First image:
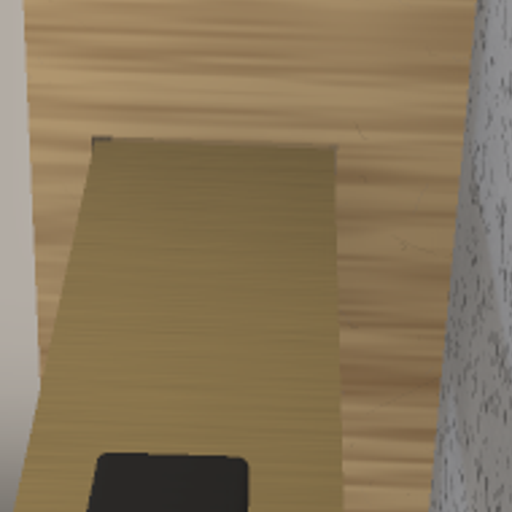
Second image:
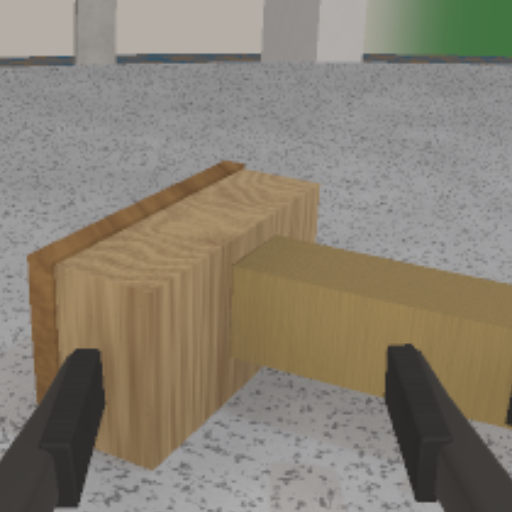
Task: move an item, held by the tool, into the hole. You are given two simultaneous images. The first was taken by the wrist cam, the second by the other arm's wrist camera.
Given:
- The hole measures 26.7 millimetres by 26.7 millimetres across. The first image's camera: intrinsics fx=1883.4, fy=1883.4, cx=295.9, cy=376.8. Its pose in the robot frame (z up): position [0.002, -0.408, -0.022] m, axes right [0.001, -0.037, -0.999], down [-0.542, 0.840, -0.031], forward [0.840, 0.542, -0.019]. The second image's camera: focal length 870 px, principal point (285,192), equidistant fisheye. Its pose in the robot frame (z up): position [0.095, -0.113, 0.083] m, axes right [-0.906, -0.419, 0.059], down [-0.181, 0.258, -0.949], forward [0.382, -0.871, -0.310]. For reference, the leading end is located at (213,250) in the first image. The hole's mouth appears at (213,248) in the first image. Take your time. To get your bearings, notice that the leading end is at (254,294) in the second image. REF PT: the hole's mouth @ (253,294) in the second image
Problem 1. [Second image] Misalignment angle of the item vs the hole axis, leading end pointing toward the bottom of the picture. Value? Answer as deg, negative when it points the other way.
0
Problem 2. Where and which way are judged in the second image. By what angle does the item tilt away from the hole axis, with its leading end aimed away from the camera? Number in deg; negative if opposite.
0
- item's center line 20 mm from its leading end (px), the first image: (204,343)
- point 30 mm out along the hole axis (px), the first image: (201,395)
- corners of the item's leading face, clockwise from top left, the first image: (94,141), (334,149), (323,352), (99,344)
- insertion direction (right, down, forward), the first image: [0.00, -0.54, 0.84]
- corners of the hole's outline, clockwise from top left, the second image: (231,264), (277,233), (272,319), (228,357)
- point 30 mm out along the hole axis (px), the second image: (357,319)
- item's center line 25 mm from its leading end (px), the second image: (340,315)
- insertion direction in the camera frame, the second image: [-0.91, -0.18, 0.38]
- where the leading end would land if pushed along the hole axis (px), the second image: (253,294)
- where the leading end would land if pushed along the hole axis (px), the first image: (213,249)
